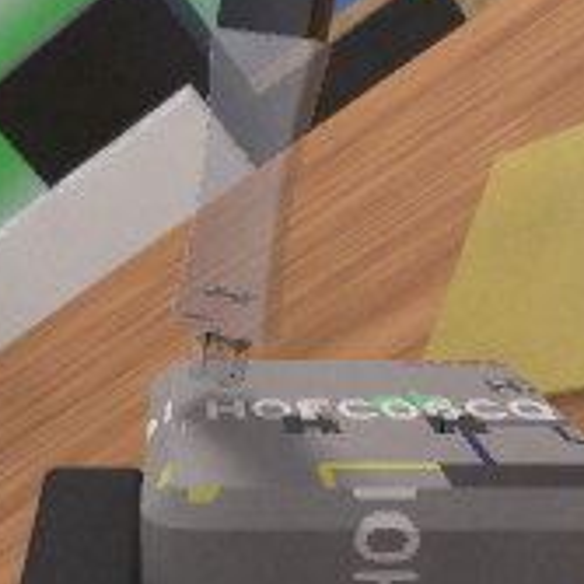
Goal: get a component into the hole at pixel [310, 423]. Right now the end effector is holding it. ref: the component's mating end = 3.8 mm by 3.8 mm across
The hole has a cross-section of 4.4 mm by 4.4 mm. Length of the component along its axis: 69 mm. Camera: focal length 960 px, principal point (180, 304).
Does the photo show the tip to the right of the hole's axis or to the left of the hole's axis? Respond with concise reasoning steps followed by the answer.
Tip at (216, 378), hole at (310, 423)
Gap along the axis ≈ 1.6 mm
Pushed straight in, it lands at (216, 395)
Its miss has a component of 94.6 px to the left
Scale that way ≈ 11.95 px/mm
Offset = 94.6 / 11.95 = 7.9 mm
=> Left

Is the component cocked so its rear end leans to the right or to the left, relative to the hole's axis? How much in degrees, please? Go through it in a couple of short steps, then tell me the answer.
Tip at (216, 378)
30 mm back along its center line: (273, 23)
If it were straight, that would be at (220, 19)
The difference has a component of 53.5 px to the right
At about 12.61 px/mm, that's 53.5 / 12.61 = 4.2 mm
Its rear end leans asin(4.2 / 30) = 8° that way, so its tip points to the left
=> 8° right

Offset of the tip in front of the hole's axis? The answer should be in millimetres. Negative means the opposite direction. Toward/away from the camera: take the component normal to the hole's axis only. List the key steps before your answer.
Tip at (216, 378), hole at (310, 423)
Gap along the axis ≈ 1.6 mm
Pushed straight in, it lands at (216, 395)
Its miss has a component of 25.3 px away from the viewer
Scale that way ≈ 4.15 px/mm
Offset = 25.3 / 4.15 = 6.1 mm
=> -6.1
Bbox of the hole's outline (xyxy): [281, 414, 341, 434]
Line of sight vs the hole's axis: 69°
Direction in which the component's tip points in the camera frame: [-0.14, 0.96, 0.24]
